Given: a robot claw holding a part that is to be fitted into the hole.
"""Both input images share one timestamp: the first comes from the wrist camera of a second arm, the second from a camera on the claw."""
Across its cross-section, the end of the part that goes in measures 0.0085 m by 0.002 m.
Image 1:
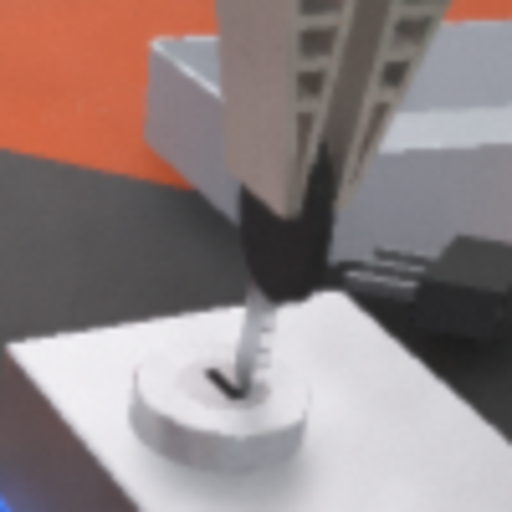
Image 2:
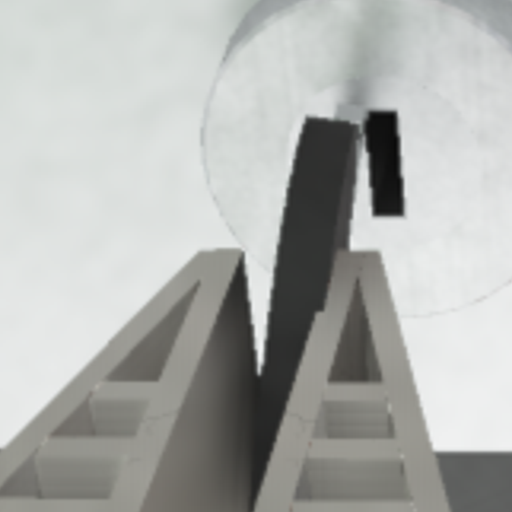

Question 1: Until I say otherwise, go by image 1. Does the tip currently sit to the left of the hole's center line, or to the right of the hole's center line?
right

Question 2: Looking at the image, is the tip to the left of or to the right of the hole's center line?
right

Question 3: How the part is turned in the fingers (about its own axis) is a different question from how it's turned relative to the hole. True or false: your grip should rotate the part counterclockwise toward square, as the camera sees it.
True

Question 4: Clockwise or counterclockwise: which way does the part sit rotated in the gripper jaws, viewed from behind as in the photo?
Clockwise

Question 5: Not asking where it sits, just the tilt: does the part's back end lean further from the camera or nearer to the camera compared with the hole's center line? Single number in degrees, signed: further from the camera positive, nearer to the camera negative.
-3

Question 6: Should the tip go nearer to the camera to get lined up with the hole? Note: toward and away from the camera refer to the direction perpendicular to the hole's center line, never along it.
no

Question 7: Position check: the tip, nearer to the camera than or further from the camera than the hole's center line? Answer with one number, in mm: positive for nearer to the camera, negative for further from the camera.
+1.7

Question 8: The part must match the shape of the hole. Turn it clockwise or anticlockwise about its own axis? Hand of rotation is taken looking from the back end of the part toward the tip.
anticlockwise

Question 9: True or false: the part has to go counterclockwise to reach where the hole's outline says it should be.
True.

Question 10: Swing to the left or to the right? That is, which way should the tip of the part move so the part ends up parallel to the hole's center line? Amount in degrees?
left, 1 degree
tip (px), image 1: (247,393)
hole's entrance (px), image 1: (223,384)
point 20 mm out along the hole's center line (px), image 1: (247,266)
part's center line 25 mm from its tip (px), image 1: (276,246)
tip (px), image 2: (352,121)
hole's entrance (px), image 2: (384,164)
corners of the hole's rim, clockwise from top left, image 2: (362,108), (397,109), (406,217), (372,217)
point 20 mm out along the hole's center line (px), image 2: (349,304)
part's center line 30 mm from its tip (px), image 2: (308,325)
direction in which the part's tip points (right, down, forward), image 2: [-0.04, -0.55, 0.83]
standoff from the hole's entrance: 0.2 mm
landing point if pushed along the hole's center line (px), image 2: (352,120)
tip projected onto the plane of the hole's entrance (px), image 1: (246,394)
